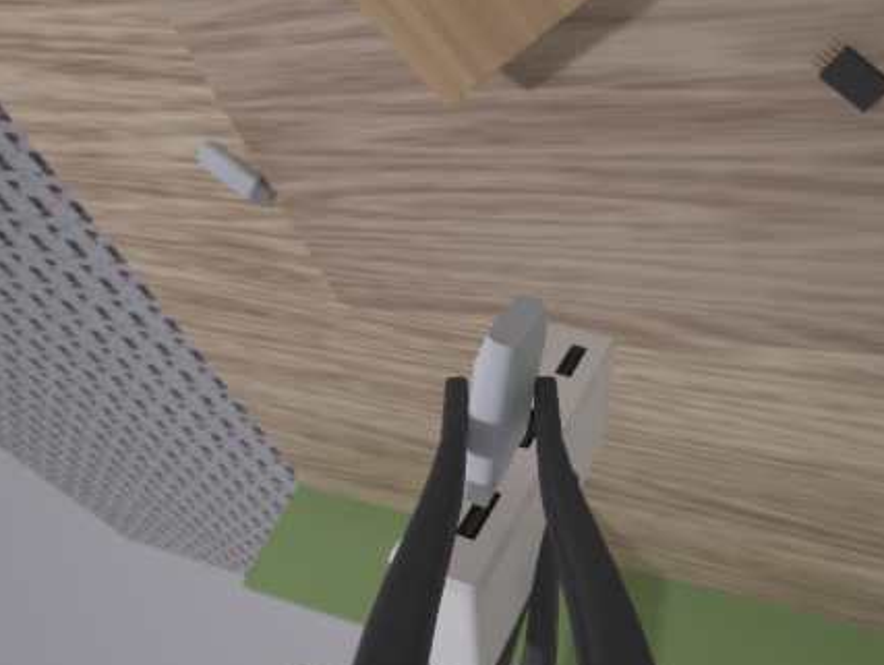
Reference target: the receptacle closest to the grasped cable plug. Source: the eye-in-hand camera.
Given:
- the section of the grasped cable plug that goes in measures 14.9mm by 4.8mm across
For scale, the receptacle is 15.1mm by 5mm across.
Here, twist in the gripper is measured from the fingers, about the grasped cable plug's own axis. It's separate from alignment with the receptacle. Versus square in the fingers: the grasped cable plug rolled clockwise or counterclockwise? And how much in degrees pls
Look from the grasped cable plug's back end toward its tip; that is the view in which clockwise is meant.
24.0° clockwise
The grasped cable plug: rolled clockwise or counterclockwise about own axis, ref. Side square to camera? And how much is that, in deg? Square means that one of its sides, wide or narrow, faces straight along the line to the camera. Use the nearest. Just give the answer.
16.7° clockwise
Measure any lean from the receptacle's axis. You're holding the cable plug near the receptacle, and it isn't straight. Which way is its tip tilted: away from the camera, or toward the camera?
away
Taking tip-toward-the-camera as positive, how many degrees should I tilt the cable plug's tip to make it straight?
4.1 degrees
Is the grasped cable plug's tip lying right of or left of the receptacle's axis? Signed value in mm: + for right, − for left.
+3
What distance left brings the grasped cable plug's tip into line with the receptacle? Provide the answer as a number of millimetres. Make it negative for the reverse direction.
+3
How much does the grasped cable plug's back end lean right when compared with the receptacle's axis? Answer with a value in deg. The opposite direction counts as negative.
+7.0
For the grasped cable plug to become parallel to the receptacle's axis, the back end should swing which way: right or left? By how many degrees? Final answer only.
7.0° left
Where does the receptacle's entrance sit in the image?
(478, 513)
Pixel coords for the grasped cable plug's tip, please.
(489, 480)
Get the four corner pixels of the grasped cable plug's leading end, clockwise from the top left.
(493, 453), (512, 461), (485, 509), (465, 500)
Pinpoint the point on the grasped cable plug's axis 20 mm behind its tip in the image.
(500, 418)
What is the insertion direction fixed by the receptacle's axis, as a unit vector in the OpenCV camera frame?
[-0.02, 0.74, 0.68]
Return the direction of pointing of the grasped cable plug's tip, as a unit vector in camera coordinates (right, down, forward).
[-0.14, 0.68, 0.71]
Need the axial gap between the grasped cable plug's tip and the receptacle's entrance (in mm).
10
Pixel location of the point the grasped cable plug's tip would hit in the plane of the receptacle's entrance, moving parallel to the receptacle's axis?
(490, 510)
